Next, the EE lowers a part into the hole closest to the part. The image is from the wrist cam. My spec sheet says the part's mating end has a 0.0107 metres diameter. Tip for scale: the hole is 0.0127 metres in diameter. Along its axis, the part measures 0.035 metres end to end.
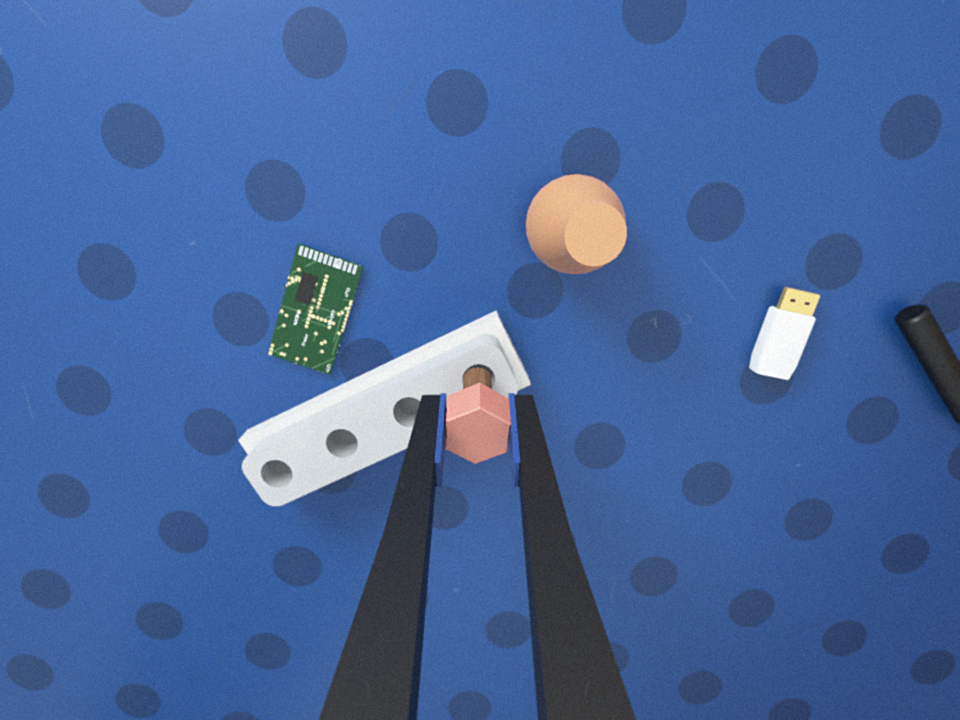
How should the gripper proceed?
Swing the part's back end 14° towards the camera, pivoting on its tip. Shift the part 2 mm away from the camera. Then guide it straight in.
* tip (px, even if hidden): [477, 377]
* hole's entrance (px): [478, 379]
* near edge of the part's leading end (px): [476, 368]
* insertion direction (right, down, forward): [-0.02, -0.31, 0.95]
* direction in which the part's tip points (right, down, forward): [0.00, -0.53, 0.85]
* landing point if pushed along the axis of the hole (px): [477, 374]
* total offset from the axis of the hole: 2 mm
